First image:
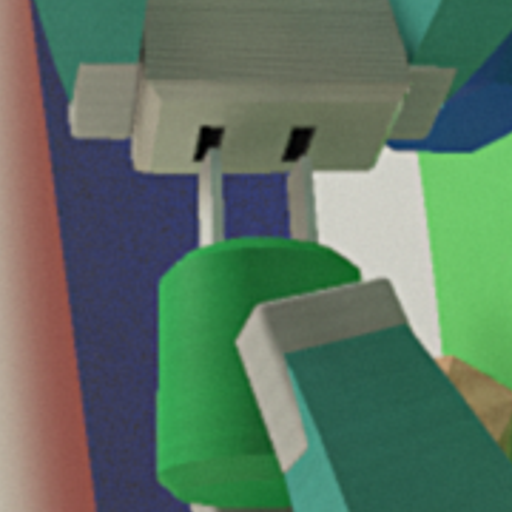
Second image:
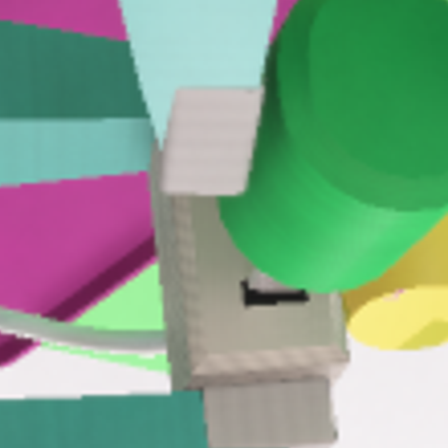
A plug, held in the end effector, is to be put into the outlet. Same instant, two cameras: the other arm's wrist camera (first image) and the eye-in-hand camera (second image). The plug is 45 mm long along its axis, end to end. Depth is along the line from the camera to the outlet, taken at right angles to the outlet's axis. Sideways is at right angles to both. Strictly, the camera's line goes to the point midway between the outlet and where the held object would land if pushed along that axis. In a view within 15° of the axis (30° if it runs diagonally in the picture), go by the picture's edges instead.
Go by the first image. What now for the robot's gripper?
Swing the plug's back end 4 degrees to the right and 6 degrees nearer to the camera, pivoting on its tip. Roll it 5 degrees anticlockwise, as seen from its back end. Then push it straight in.

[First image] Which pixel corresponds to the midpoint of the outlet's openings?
(253, 144)

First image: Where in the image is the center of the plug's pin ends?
(254, 161)

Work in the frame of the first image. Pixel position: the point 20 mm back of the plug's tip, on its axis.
(261, 300)

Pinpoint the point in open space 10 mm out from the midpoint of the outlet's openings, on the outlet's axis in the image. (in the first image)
(262, 205)

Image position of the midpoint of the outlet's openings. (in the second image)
(268, 243)

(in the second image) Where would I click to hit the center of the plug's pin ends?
(270, 237)

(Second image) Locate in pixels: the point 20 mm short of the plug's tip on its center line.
(320, 175)

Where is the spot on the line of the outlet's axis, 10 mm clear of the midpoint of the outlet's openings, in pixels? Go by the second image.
(282, 212)

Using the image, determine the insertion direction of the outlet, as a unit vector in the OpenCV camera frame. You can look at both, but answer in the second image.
[-0.02, 0.48, 0.88]

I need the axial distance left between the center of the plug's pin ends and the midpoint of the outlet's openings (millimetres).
3.2

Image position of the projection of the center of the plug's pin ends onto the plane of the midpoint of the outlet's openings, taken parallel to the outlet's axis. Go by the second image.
(266, 246)

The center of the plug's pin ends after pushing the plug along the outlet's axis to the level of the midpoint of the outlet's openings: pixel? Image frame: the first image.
(251, 143)
